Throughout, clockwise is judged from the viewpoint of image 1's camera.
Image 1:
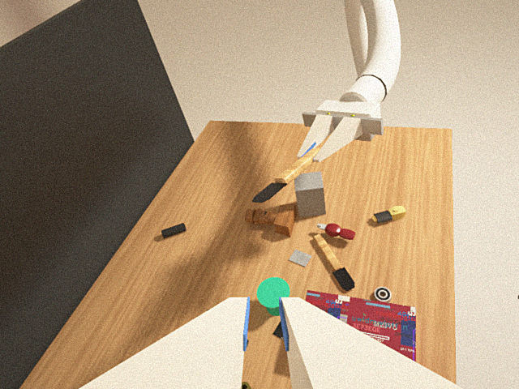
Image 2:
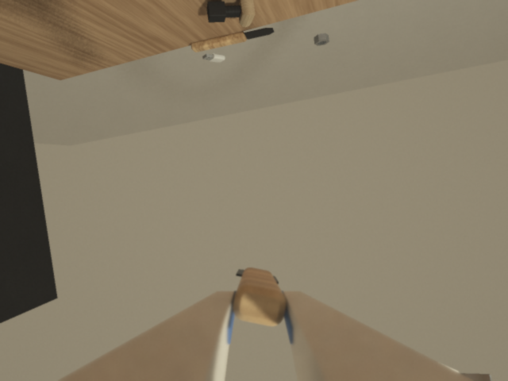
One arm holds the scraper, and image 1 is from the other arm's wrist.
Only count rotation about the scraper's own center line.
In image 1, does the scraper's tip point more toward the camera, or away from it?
Toward
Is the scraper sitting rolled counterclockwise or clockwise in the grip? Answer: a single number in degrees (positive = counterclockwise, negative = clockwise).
11
